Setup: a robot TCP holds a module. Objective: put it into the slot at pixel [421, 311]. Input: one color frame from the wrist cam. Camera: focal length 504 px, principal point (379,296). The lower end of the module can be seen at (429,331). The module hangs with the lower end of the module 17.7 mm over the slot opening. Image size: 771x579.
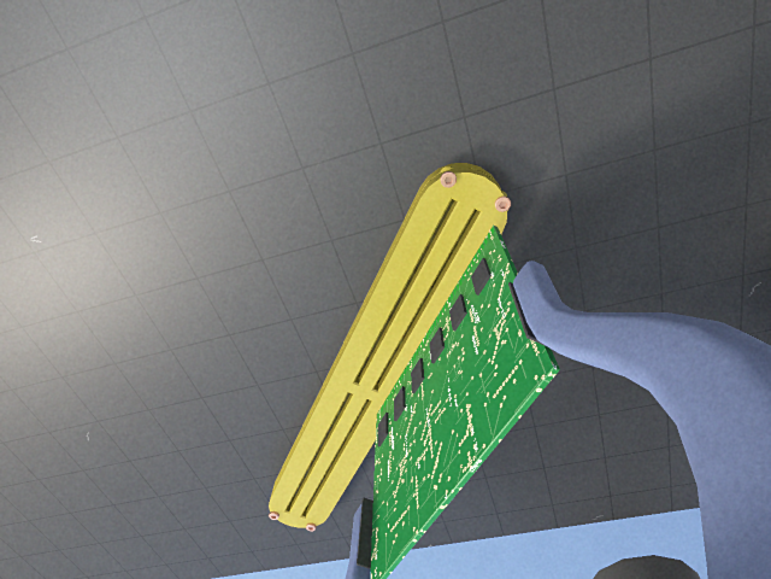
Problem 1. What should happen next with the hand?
Move the module 3 mm left and 2 mm farther from the camera. Then slide it straight in.
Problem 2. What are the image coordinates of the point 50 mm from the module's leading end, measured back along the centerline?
(441,440)
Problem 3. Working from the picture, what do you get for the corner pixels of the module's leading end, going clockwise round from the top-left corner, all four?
(489,230), (493,232), (382,411), (378,410)
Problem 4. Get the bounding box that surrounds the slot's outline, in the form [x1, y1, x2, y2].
[374, 213, 478, 389]
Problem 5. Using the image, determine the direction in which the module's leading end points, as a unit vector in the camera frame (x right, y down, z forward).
[0.02, -0.52, 0.85]
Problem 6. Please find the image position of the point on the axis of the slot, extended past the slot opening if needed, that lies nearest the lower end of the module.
(422,337)
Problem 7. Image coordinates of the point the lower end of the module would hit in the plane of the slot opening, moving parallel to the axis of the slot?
(428,305)
